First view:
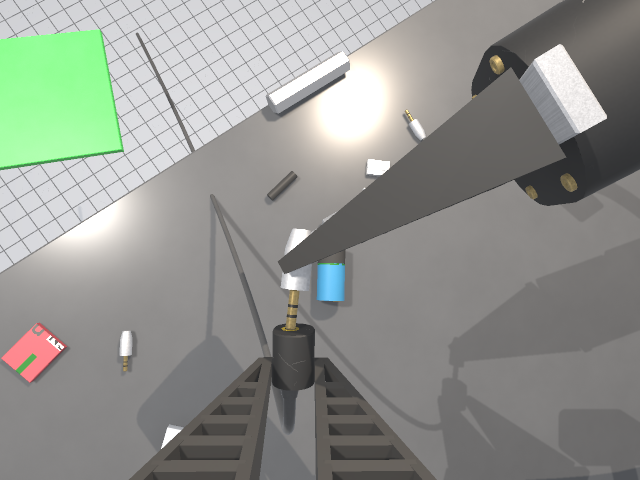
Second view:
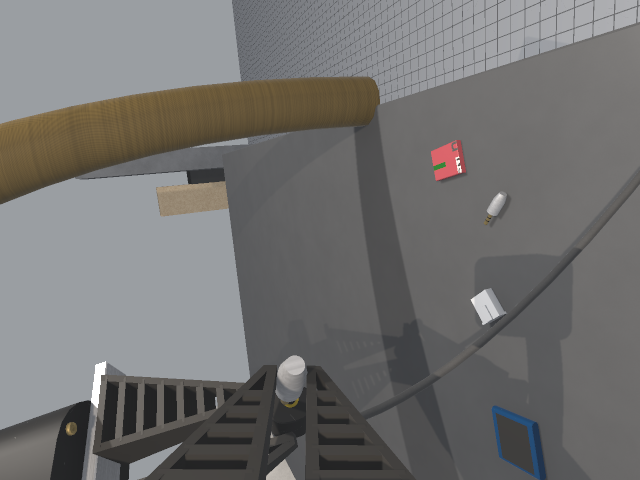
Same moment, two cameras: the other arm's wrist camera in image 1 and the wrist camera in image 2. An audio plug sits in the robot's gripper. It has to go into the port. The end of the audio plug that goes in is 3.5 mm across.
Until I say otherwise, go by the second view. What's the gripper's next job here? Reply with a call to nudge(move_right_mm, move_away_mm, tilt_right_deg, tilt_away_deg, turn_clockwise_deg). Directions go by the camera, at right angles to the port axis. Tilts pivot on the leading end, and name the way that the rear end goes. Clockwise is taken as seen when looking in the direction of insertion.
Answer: nudge(2.1, 0.4, -7, 5, 0)
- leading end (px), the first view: (290, 329)
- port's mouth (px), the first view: (290, 328)
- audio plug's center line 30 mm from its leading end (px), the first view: (300, 243)
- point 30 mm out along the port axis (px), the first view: (291, 243)
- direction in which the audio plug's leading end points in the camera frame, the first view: [-0.11, 0.99, -0.06]
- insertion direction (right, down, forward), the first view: [-0.01, 1.00, 0.04]
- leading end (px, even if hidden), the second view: (284, 400)
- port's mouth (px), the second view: (290, 399)
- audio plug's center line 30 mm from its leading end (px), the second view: (293, 370)
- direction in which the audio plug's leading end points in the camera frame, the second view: [-0.16, 0.63, 0.76]
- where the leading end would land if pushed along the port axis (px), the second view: (284, 400)
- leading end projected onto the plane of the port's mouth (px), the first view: (290, 330)
